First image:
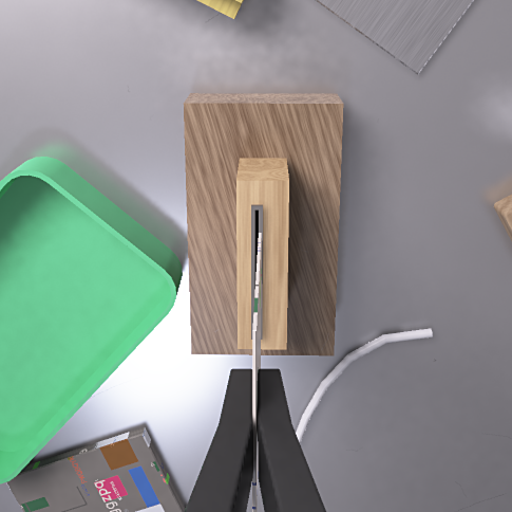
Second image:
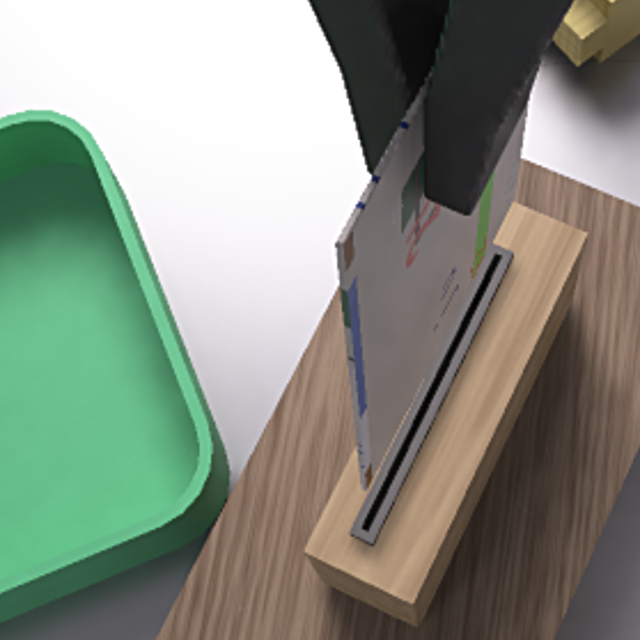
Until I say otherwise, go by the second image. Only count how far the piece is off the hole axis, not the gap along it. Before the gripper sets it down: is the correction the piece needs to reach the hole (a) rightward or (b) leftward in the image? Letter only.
b

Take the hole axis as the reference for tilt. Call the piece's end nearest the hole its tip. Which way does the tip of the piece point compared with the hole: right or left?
Left

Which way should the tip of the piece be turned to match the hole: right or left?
Right

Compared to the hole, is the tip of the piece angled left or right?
Left.

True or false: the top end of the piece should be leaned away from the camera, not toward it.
False

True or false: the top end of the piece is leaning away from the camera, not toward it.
True
